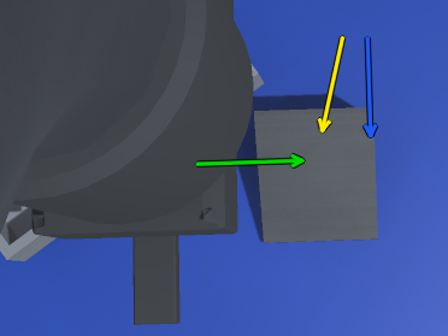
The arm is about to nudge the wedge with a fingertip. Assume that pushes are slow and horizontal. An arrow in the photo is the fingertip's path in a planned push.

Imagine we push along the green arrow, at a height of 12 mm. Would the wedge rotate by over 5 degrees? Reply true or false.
false
